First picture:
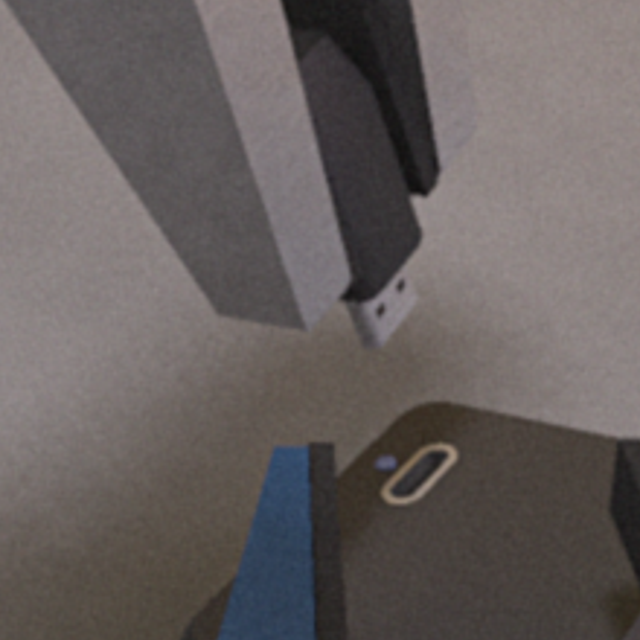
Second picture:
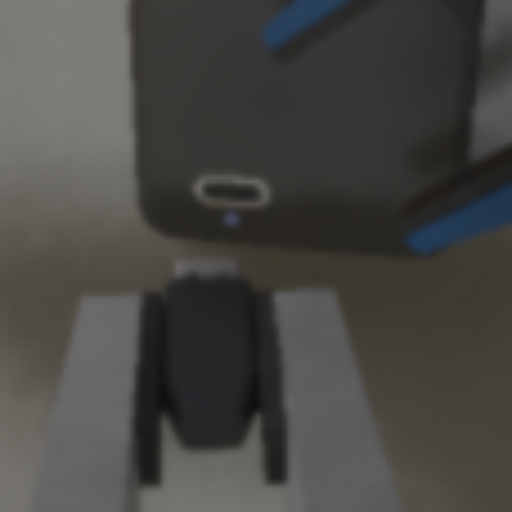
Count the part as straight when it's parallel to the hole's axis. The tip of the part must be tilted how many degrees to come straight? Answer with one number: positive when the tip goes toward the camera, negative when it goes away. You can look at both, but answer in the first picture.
+7°
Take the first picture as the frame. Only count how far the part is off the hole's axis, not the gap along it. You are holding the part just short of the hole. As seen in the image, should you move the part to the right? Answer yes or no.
No
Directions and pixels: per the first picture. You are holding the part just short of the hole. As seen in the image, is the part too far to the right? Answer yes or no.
Yes
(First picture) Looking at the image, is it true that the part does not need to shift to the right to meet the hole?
Yes
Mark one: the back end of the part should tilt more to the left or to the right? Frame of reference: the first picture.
right
